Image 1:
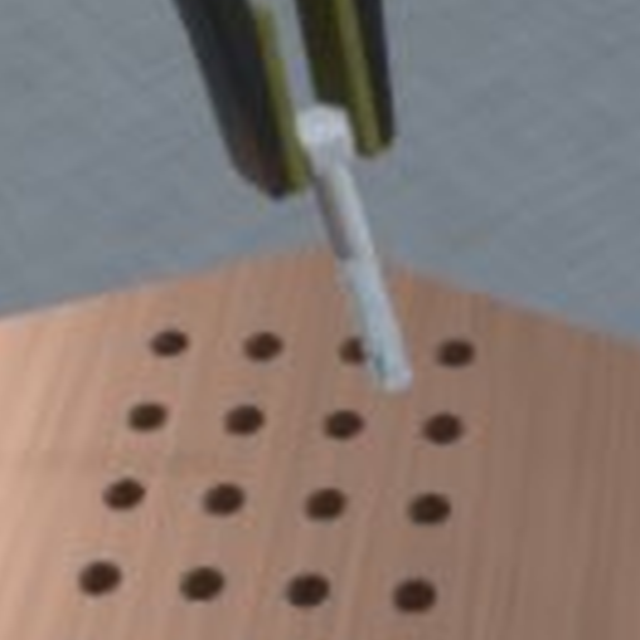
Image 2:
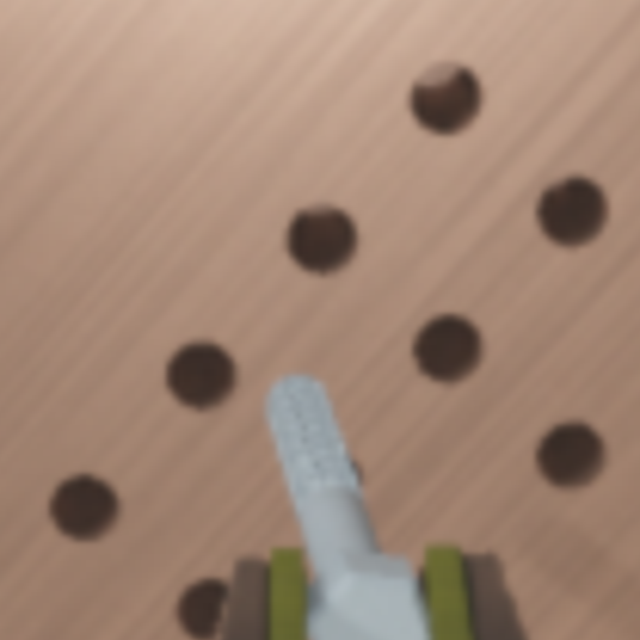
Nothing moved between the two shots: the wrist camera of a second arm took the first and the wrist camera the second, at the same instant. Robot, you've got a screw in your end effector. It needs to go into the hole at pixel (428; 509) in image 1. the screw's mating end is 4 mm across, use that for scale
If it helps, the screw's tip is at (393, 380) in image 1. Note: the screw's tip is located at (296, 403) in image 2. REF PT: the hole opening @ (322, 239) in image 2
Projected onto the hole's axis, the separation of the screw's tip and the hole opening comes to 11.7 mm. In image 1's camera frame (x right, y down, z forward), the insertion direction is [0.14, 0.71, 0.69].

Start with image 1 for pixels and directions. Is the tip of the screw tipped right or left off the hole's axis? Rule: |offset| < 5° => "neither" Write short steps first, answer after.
Tip at (393, 380)
30 mm back along its center line: (320, 148)
If it were straight, that would be at (369, 149)
The difference has a component of 48.2 px left
At about 10.45 px/mm, that's 48.2 / 10.45 = 4.6 mm
Its tail end leans asin(4.6 / 30) = 9° that way, so its tip points right
Answer: Right

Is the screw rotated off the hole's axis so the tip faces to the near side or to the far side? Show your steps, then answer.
If it were straight, the screw would be seen about 47° from end-on
It's seen about 51° from end-on
Its tail end leans 51 - 47 = 4° to the far side, so its tip points to the near side
Answer: Near side

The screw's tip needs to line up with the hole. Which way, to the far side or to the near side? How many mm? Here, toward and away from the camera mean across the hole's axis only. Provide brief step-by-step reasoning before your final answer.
Tip at (393, 380), hole at (428, 509)
Gap along the axis ≈ 11.7 mm
Pushed straight in, it lands at (402, 459)
Its miss has a component of 52.2 px to the far side
Scale that way ≈ 6.77 px/mm
Offset = 52.2 / 6.77 = 7.7 mm
Answer: Near side, 7.7 mm

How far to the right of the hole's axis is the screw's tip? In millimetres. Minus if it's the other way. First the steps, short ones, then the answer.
Tip at (393, 380), hole at (428, 509)
Gap along the axis ≈ 11.7 mm
Pushed straight in, it lands at (402, 459)
Its miss has a component of 22.1 px left
Scale that way ≈ 9.38 px/mm
Offset = 22.1 / 9.38 = 2.4 mm
Answer: -2.4
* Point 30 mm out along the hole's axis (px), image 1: (408, 292)
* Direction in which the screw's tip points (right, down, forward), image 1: [0.29, 0.72, 0.63]
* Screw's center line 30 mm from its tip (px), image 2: (363, 609)
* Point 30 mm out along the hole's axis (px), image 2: (332, 349)
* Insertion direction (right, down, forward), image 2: [-0.03, -0.36, 0.93]
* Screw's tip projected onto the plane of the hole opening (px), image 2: (294, 357)

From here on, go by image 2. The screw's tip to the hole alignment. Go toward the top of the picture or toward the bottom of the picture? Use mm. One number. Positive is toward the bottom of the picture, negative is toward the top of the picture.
-7.9

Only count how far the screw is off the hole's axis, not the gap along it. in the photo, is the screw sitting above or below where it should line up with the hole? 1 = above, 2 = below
2

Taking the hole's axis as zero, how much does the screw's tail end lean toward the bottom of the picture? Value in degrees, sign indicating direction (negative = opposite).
7

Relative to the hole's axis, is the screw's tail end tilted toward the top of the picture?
No
